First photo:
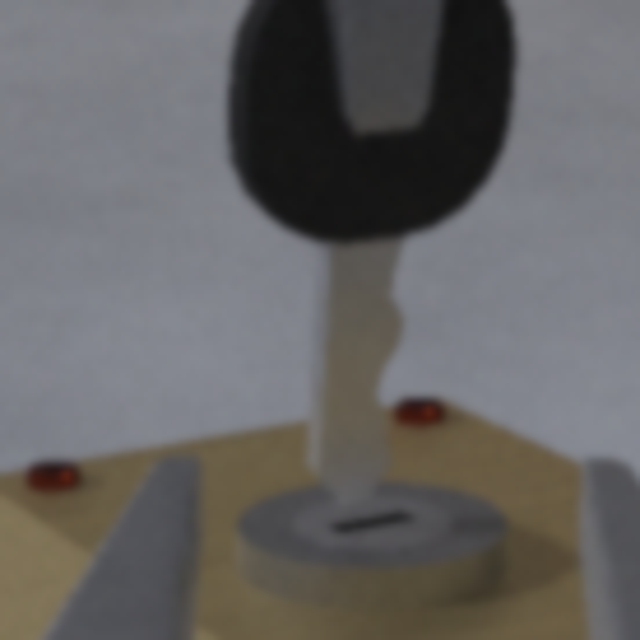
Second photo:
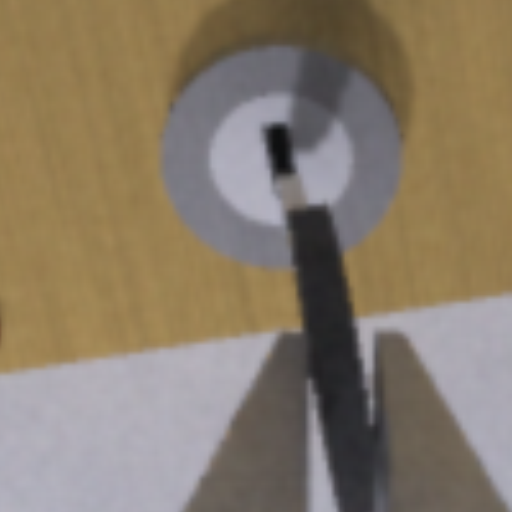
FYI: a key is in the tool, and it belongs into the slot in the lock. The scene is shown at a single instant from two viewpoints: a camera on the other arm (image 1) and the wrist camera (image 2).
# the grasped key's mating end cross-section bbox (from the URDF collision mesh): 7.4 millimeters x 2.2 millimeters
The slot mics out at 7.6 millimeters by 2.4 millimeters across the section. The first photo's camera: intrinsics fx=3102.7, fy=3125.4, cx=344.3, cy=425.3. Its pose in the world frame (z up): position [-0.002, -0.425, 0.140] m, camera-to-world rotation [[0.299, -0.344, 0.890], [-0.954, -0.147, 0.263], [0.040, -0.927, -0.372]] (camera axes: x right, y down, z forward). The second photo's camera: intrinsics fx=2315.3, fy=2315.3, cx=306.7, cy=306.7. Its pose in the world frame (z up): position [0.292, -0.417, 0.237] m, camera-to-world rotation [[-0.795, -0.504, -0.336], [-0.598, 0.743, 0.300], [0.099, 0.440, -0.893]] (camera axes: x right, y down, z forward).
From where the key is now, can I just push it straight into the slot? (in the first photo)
No. Tilt the key's back end 4 degrees left and 5 degrees to the far side, pivoting on its tip. Twist it 2 degrees counterclockwise, as seen from its back end. Shift the key 1.8 mm right and 1.5 mm to the far side. Then push it straight in.
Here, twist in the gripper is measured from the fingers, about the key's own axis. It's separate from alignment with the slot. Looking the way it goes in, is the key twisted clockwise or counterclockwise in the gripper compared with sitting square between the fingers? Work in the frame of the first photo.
It's twisted counterclockwise in the gripper.
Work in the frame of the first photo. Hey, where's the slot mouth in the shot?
[372, 522]
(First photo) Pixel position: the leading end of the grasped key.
[350, 496]
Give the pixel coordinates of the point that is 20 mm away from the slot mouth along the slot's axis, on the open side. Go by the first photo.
[370, 290]
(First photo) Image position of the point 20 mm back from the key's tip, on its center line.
[363, 268]
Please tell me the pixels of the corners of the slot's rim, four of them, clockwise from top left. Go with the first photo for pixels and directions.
[325, 526], [404, 511], [418, 519], [340, 534]
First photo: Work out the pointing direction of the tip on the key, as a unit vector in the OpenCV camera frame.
[-0.05, 0.92, 0.38]
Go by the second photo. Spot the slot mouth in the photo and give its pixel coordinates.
[281, 160]
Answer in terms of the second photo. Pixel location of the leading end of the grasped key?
[289, 194]
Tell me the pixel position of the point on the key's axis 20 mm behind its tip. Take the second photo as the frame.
[313, 284]
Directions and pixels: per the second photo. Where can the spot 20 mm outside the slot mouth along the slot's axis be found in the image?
[279, 252]
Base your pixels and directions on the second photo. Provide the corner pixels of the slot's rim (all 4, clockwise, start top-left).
[261, 125], [286, 121], [301, 194], [276, 198]
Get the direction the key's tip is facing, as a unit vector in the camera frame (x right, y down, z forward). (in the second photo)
[-0.11, -0.43, 0.90]
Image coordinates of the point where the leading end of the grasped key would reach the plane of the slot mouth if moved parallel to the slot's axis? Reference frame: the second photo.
[290, 181]
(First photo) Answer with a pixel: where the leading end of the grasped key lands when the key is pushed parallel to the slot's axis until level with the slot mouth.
[350, 528]
